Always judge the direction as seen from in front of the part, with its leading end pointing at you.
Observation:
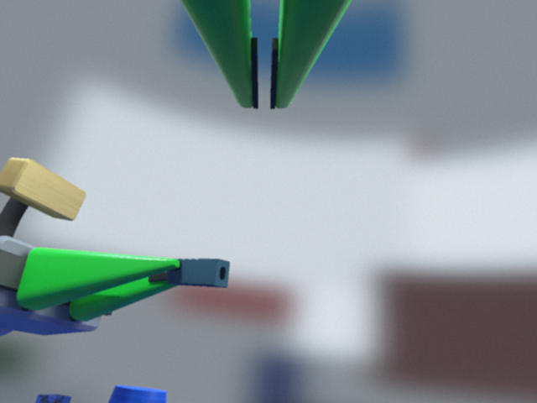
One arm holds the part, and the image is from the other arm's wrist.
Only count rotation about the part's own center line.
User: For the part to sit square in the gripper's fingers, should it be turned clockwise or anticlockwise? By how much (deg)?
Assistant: clockwise, 9 degrees
